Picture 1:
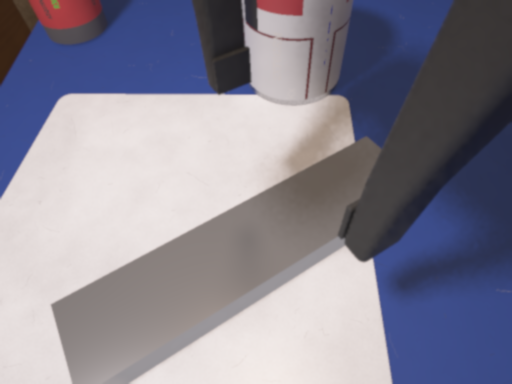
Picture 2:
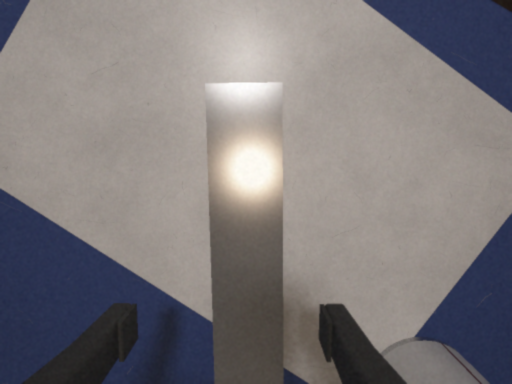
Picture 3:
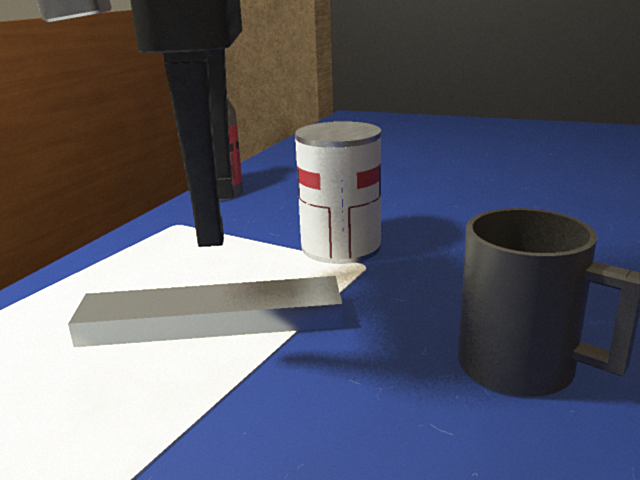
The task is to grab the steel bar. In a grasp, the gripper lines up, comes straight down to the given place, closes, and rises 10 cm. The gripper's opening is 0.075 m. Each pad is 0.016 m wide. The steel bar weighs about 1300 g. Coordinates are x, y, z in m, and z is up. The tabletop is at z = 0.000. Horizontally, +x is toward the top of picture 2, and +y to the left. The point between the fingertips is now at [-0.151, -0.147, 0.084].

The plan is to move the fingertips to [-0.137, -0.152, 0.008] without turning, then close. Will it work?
Yes

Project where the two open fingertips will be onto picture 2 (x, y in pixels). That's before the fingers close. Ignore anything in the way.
[187, 238] and [304, 239]

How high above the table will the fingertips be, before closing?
0.008 m
